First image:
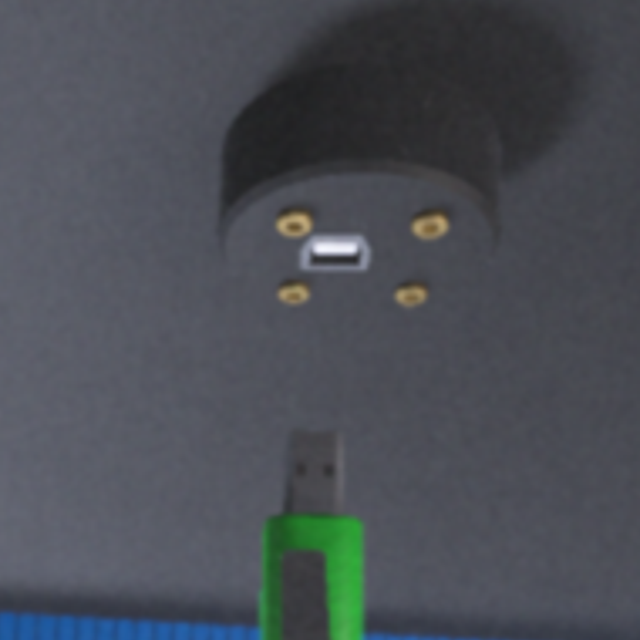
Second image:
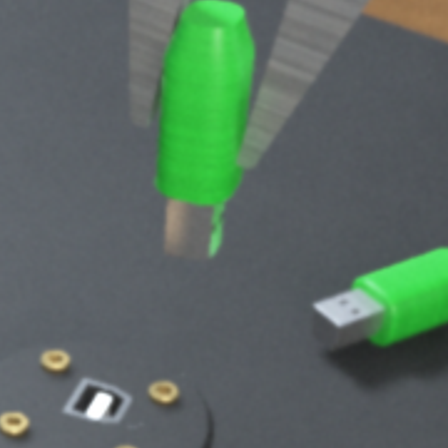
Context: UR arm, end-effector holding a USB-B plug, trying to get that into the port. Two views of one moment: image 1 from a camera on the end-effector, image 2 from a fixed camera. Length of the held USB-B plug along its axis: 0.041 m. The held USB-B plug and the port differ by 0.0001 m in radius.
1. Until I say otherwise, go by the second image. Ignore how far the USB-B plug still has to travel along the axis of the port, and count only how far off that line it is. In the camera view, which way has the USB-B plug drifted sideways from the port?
To the right
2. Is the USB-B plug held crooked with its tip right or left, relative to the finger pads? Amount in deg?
12 degrees right
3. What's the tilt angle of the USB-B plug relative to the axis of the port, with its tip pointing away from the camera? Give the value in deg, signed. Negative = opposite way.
-1
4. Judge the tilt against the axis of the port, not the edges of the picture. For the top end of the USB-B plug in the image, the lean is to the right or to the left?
left
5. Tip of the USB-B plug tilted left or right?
Right
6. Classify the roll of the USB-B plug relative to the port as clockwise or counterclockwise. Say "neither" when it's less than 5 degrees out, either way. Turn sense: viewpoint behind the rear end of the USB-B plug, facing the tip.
neither
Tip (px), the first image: (314, 436)
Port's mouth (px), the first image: (335, 253)
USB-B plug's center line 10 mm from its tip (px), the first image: (313, 507)
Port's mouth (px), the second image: (99, 402)
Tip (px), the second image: (193, 247)
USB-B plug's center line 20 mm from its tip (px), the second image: (202, 139)
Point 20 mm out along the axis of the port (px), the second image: (109, 310)
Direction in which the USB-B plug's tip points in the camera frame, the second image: [0.01, 0.78, 0.62]
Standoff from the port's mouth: 34.7 mm
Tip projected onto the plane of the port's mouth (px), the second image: (169, 412)
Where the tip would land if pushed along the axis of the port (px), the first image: (319, 207)
